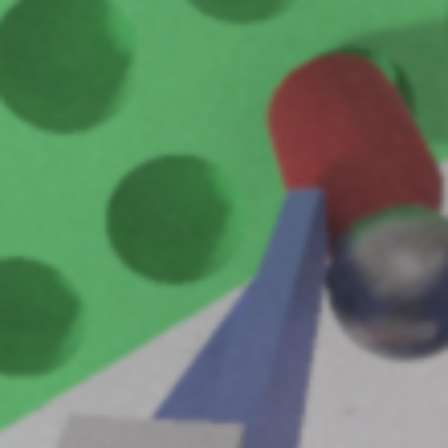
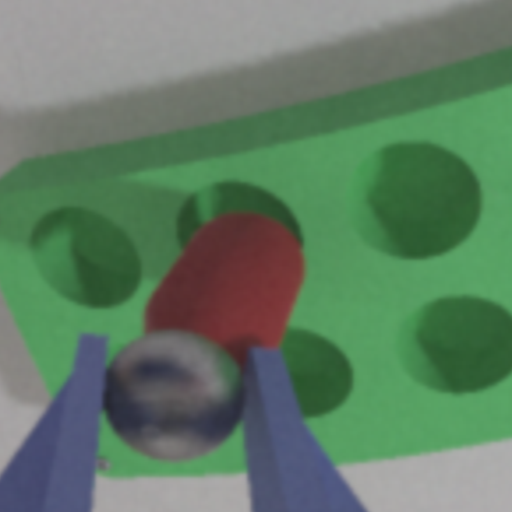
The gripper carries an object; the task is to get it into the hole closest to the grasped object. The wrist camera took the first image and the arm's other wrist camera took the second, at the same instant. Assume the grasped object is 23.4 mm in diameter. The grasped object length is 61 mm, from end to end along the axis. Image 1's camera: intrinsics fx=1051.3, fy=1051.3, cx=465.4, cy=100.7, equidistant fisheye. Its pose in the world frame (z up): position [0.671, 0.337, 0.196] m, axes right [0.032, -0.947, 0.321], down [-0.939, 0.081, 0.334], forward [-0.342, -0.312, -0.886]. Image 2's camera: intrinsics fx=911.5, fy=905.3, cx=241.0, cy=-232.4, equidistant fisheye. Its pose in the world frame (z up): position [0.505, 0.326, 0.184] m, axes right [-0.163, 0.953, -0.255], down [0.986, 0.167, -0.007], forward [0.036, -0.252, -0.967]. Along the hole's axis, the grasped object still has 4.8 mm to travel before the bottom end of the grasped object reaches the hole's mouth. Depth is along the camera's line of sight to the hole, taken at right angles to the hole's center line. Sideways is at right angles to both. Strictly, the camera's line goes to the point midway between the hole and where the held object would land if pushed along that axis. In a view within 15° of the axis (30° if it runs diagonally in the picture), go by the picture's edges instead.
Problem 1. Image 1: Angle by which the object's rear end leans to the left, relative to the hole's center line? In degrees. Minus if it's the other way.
4
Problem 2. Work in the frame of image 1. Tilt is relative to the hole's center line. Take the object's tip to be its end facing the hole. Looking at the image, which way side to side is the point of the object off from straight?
Right
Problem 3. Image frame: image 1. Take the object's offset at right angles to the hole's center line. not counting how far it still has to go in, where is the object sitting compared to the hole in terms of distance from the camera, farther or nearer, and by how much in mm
nearer, 3.9 mm
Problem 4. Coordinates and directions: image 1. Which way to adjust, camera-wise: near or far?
Far.
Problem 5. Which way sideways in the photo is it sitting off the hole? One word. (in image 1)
left
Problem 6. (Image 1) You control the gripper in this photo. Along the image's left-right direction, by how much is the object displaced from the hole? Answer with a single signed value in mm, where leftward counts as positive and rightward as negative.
+1.7 mm
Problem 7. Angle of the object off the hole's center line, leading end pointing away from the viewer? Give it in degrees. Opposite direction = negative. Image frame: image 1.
-5
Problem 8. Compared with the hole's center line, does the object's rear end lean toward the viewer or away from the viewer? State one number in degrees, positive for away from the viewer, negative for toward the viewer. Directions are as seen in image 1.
5
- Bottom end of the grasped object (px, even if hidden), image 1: (333, 114)
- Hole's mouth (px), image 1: (346, 117)
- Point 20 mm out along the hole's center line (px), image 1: (373, 160)
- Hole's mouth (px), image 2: (238, 237)
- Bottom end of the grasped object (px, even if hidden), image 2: (246, 263)
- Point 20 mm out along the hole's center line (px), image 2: (209, 287)
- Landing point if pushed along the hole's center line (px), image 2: (252, 252)
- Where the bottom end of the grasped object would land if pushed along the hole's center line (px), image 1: (327, 105)
